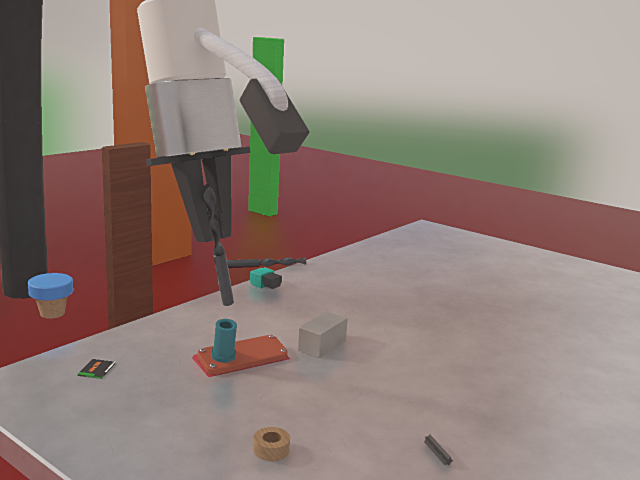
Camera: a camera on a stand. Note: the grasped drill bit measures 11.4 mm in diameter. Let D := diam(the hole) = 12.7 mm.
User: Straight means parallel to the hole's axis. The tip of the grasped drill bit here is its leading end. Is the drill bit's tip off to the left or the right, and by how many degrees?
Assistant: The right, 13°
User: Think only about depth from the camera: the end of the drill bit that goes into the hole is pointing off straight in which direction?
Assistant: Away from the camera
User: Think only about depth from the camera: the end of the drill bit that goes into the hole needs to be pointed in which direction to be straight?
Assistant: Toward the camera
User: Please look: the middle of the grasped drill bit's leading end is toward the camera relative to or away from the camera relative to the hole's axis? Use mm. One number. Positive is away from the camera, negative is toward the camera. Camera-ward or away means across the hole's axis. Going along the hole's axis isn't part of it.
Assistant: -3
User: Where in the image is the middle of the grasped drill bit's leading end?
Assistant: (228, 303)
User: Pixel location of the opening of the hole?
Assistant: (226, 324)
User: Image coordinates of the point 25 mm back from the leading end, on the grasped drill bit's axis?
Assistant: (224, 281)
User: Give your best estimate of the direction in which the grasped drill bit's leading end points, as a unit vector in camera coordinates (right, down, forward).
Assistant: [0.09, 0.87, 0.48]
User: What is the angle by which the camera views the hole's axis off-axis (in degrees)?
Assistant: 57°
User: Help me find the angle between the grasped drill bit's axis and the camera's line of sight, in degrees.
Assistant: 57°
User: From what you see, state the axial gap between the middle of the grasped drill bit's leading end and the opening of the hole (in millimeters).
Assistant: 25 mm
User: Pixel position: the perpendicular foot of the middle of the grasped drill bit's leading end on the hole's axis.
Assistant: (228, 302)
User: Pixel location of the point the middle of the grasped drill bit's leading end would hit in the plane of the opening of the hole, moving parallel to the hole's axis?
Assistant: (226, 325)
